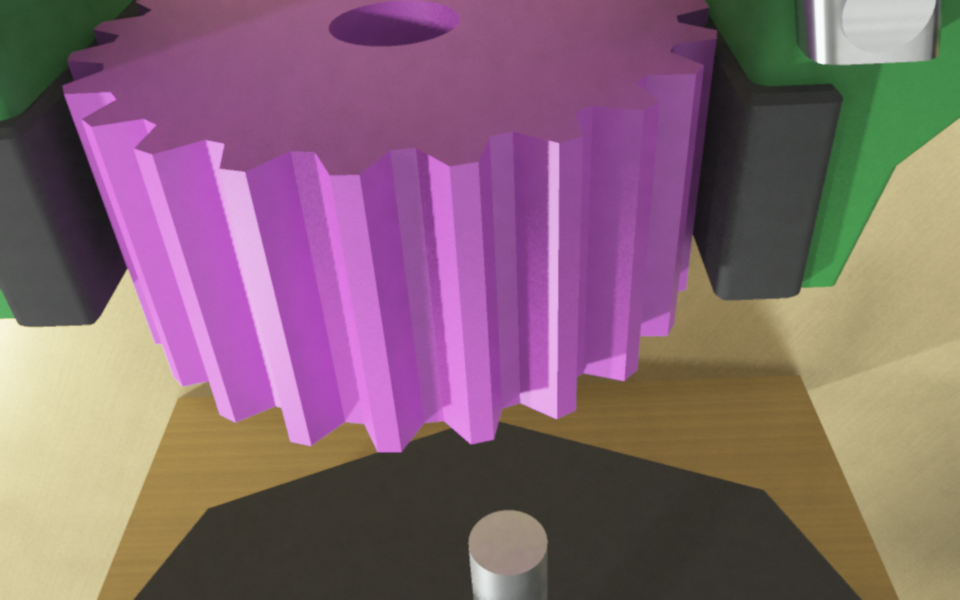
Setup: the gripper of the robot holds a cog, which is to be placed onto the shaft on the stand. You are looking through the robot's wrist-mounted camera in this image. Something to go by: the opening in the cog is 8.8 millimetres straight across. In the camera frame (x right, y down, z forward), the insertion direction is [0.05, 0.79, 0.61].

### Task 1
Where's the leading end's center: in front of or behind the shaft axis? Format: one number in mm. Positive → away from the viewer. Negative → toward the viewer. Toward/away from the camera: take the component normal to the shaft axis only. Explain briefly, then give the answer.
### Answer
Leading end at (420, 258), shaft at (507, 541)
Gap along the axis ≈ 37.8 mm
Pushed straight on, it lands at (452, 549)
Its miss has a component of 2.6 px toward the viewer
Scale that way ≈ 7.69 px/mm
Offset = 2.6 / 7.69 = 0.3 mm
Final answer: -0.3

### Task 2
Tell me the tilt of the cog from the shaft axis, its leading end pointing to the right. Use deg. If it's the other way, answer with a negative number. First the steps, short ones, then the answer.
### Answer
Leading end at (420, 258)
10 mm back along its center line: (407, 145)
If it were straight, that would be at (407, 145)
The difference has a component of 0.0 px to the left
At about 13.62 px/mm, that's 0.0 / 13.62 = 0.0 mm
Its back end leans asin(0.0 / 10) = 0° that way
Final answer: 0

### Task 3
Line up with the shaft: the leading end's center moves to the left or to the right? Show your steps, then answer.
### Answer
Leading end at (420, 258), shaft at (507, 541)
Gap along the axis ≈ 37.8 mm
Pushed straight on, it lands at (452, 549)
Its miss has a component of 56.1 px to the left
Scale that way ≈ 9.29 px/mm
Offset = 56.1 / 9.29 = 6.0 mm
Final answer: right
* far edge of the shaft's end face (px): (504, 510)
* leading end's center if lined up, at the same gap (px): (494, 250)
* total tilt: 0°
